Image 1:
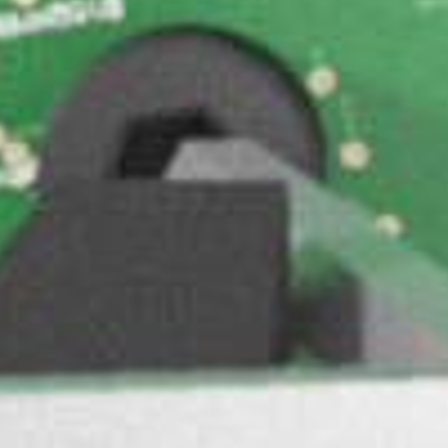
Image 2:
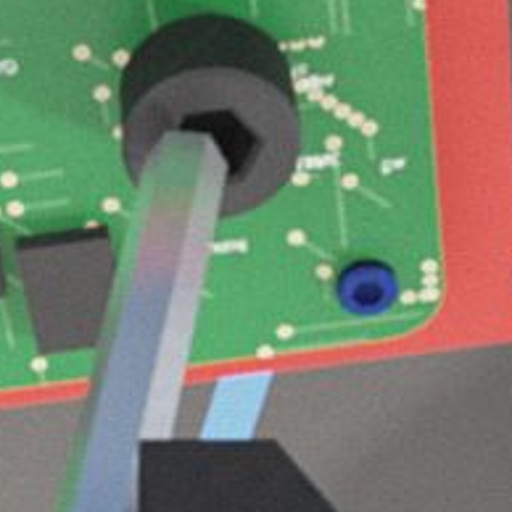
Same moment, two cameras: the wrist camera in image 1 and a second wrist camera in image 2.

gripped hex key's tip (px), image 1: (217, 195)
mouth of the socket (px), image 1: (178, 183)
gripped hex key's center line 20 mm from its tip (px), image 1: (289, 256)
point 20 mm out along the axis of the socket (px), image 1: (140, 259)
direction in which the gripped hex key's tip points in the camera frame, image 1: [-0.18, -0.08, 0.98]
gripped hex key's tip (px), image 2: (187, 159)
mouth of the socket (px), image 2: (211, 149)
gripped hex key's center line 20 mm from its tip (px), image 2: (139, 360)
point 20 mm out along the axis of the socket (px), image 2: (230, 342)
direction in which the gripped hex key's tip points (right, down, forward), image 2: [0.18, -0.65, 0.74]
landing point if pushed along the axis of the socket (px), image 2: (186, 145)
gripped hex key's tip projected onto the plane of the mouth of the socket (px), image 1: (219, 190)

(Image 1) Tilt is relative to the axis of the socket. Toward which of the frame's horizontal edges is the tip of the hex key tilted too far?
Toward the bottom edge

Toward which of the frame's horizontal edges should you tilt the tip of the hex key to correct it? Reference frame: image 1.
Toward the top edge

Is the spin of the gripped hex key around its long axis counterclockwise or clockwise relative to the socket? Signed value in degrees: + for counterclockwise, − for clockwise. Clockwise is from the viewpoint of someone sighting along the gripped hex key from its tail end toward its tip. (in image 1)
-9.8

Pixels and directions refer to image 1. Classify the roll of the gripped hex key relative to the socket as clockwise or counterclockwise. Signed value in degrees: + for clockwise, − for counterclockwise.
9.8

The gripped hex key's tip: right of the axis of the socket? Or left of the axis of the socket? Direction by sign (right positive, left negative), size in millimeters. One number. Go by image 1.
2

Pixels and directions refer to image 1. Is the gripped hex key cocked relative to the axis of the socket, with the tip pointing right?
no

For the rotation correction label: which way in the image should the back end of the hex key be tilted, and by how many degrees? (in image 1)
Left, 10.1°

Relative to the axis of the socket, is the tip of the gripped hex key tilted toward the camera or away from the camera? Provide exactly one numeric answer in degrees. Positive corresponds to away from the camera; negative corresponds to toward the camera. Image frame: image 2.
-0.5
